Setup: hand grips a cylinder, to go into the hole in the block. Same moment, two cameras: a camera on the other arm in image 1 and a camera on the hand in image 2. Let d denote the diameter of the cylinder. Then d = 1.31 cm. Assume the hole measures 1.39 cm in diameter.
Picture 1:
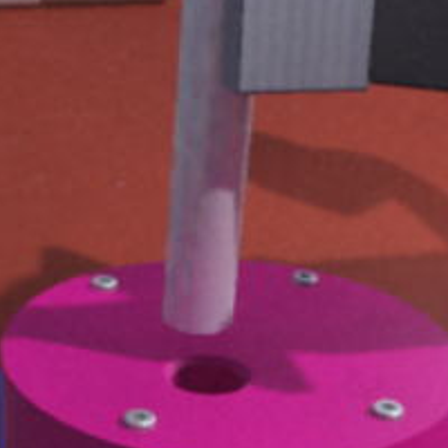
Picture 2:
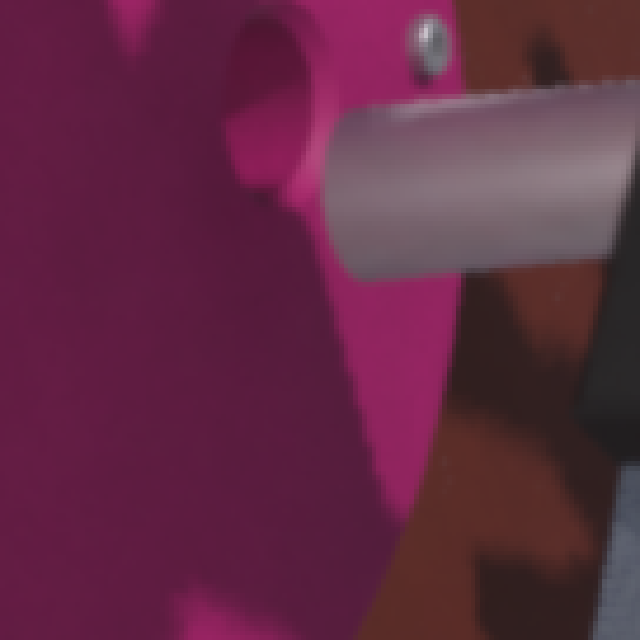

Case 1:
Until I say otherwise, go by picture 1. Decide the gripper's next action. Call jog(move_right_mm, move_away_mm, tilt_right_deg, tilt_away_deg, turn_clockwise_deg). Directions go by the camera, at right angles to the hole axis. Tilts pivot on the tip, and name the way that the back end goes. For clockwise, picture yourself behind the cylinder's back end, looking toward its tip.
jog(2.5, -7.7, -1, 5, 0)
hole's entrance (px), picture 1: (207, 374)
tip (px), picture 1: (197, 316)
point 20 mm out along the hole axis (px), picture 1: (213, 274)
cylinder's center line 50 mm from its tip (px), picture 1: (218, 57)
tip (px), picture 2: (363, 195)
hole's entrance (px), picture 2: (284, 104)
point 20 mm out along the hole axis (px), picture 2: (540, 97)
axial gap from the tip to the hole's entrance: 8.2 mm
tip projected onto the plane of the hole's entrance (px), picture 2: (255, 197)
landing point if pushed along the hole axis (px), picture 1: (195, 355)
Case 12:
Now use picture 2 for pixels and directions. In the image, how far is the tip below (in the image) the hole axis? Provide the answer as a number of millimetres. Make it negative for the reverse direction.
7.1
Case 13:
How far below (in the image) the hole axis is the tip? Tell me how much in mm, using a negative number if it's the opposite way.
7.1
